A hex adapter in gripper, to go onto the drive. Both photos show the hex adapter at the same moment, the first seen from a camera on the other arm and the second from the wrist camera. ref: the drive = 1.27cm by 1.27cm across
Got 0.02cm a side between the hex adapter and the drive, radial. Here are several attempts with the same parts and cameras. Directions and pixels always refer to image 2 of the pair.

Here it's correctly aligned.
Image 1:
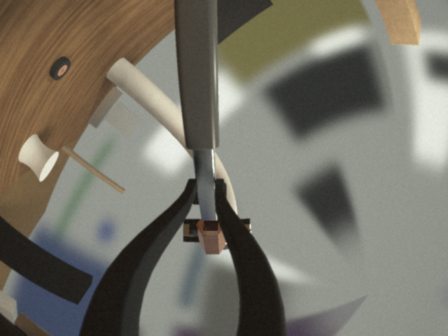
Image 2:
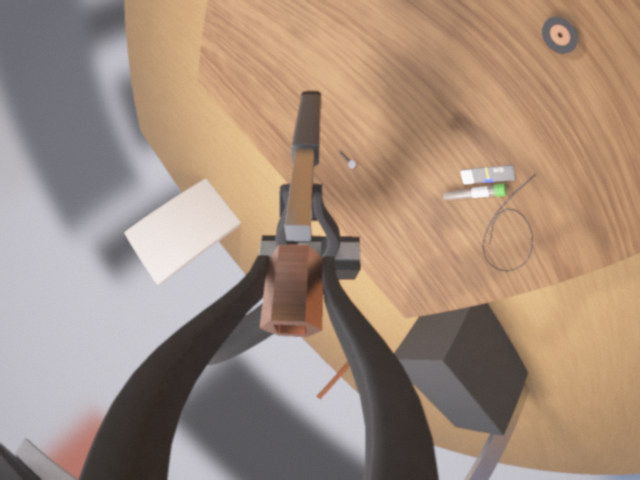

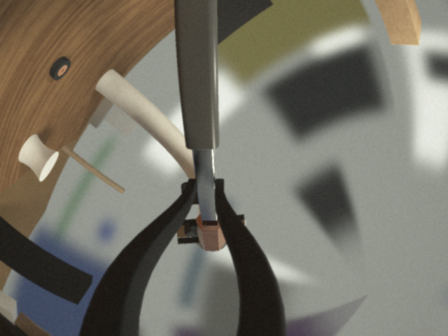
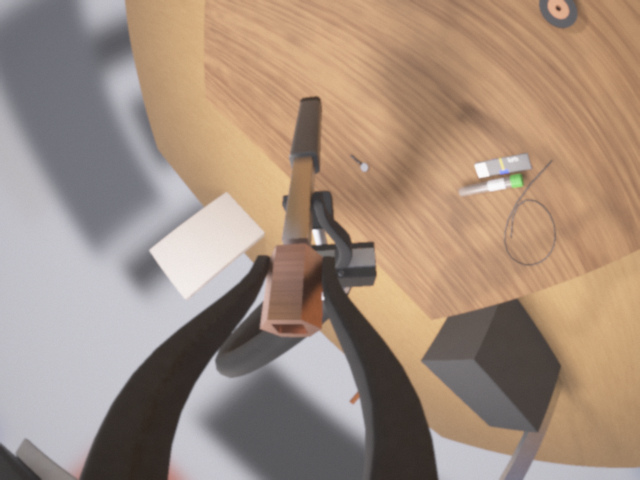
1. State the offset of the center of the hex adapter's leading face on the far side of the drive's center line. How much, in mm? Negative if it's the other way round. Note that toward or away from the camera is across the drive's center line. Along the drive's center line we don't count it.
0.1
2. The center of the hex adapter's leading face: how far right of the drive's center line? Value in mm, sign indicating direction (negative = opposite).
0.0
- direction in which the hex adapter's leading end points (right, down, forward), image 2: [0.02, -0.80, 0.60]

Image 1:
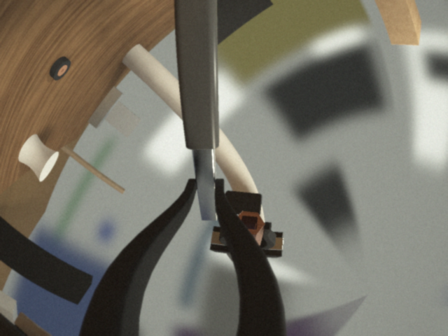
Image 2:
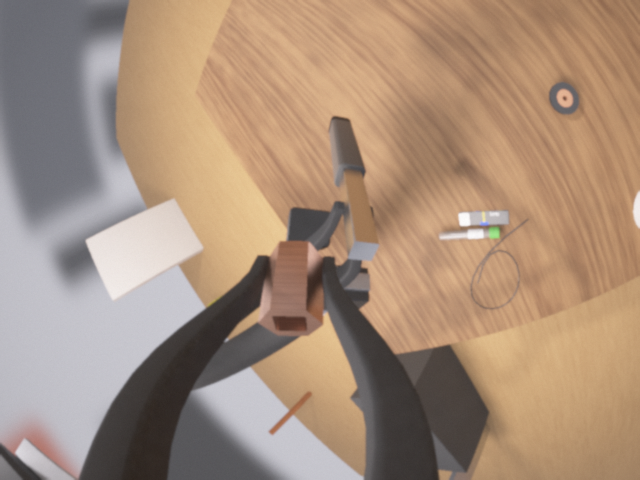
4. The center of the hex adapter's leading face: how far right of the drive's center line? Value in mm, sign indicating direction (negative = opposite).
-32.6
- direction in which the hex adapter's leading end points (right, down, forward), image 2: [0.00, -0.70, 0.71]

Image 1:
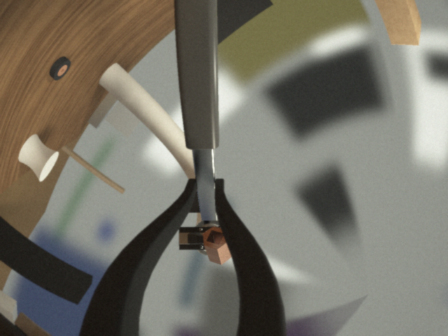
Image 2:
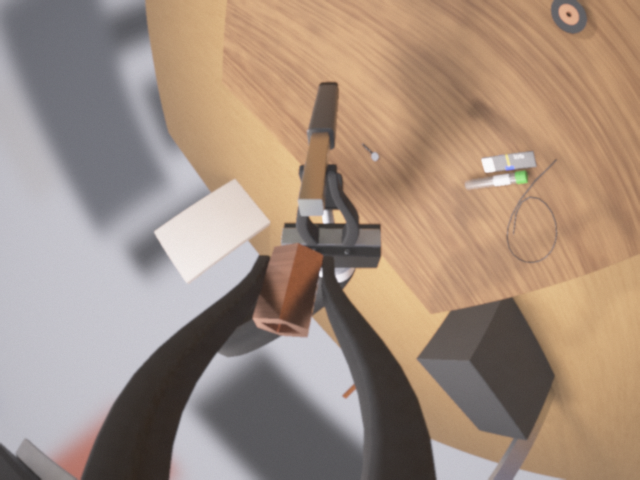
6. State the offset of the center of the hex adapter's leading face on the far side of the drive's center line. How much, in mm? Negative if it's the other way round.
4.7
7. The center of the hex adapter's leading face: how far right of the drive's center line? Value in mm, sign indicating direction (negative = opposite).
-2.4
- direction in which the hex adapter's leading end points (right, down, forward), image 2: [0.17, -0.80, 0.57]

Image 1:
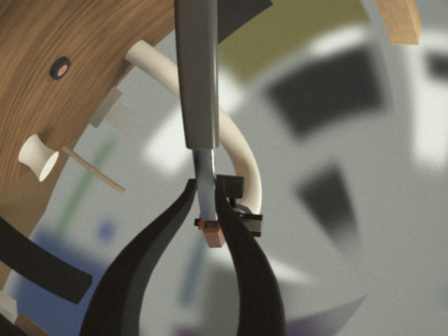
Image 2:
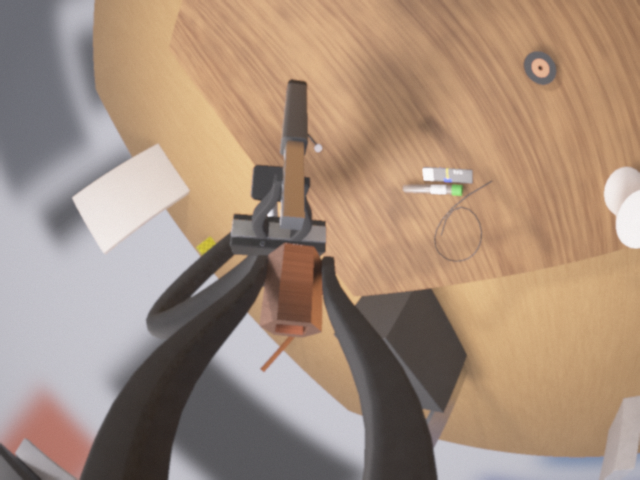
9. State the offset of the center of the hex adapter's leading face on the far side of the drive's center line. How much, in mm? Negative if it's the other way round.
-12.2
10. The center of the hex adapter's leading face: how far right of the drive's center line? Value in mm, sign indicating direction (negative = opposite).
2.4
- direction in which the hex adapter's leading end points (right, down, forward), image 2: [0.02, -0.81, 0.59]
